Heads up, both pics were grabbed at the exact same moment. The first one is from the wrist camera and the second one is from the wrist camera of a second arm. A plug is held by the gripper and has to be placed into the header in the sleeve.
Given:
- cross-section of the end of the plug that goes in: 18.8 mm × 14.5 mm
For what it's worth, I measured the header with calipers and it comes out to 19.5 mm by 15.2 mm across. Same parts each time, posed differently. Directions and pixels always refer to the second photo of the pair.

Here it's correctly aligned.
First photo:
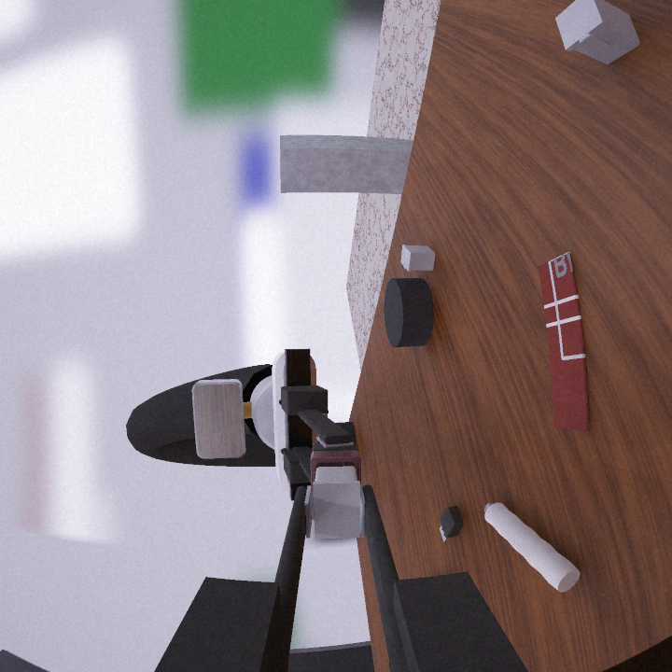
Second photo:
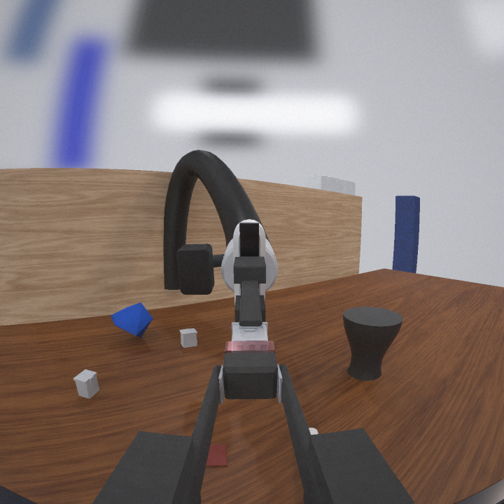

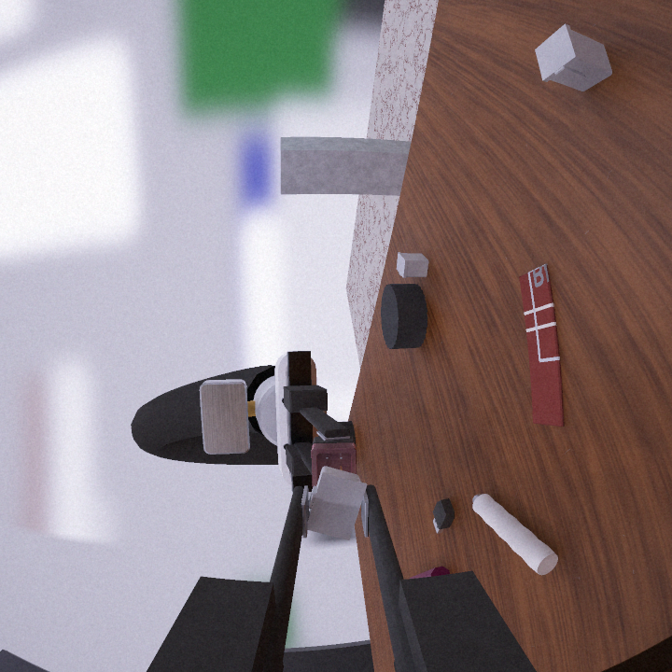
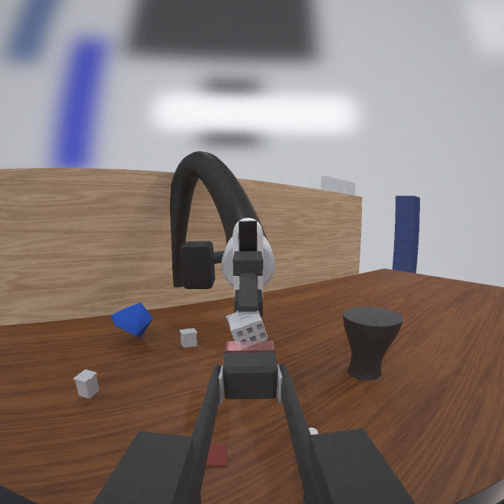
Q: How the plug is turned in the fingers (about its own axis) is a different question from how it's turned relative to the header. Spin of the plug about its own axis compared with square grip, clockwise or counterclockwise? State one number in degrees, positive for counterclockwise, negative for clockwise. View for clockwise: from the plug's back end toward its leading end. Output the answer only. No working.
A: -17.4

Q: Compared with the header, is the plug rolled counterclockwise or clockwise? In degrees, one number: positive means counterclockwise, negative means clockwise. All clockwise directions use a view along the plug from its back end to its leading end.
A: -17.5

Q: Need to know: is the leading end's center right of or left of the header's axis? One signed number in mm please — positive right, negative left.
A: 0
